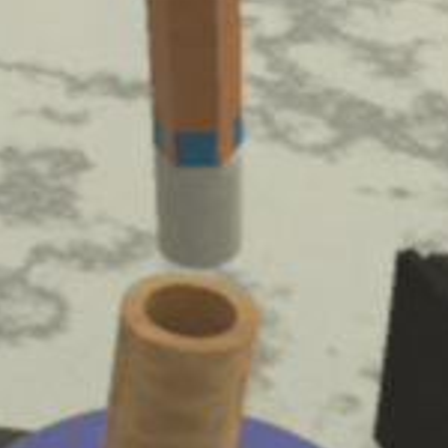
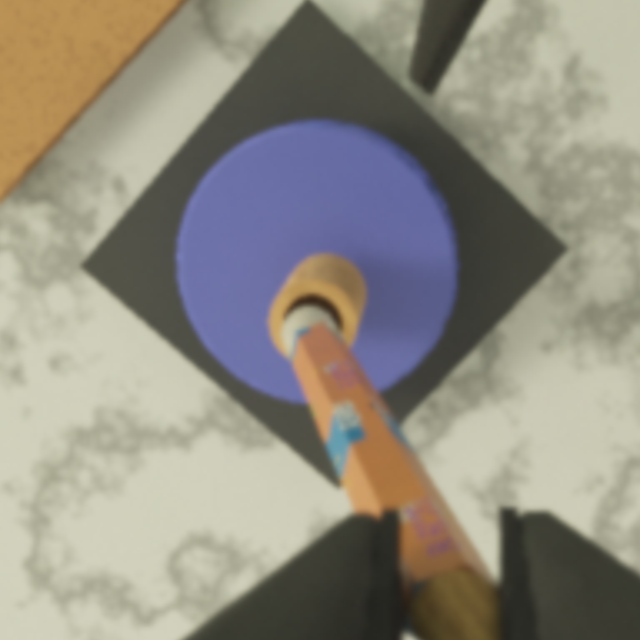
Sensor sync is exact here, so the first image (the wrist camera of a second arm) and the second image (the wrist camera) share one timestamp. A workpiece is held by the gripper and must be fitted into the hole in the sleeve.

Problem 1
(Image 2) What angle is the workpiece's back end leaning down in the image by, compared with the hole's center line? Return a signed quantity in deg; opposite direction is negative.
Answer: 0

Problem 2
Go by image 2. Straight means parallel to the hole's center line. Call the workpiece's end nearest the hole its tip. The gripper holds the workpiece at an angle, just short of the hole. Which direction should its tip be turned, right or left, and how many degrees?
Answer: Right, 11 degrees

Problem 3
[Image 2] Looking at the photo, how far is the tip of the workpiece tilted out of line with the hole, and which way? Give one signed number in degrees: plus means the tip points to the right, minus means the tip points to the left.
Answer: -11°
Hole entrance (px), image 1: (190, 310)
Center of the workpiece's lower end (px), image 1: (200, 248)
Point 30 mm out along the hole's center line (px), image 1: (223, 77)
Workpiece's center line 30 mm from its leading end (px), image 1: (193, 20)
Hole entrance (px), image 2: (313, 323)
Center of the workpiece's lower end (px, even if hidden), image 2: (308, 332)
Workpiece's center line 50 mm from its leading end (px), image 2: (343, 399)
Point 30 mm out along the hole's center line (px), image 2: (296, 359)
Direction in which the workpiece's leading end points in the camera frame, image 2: [-0.20, -0.31, 0.93]
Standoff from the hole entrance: 0.0085 m
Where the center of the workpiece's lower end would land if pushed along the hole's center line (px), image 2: (313, 323)
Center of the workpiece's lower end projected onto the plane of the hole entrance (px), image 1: (190, 310)

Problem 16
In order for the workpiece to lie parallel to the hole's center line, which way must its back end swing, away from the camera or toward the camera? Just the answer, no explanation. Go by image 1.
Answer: Away

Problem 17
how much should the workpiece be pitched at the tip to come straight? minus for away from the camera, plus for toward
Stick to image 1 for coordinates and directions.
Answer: +9°
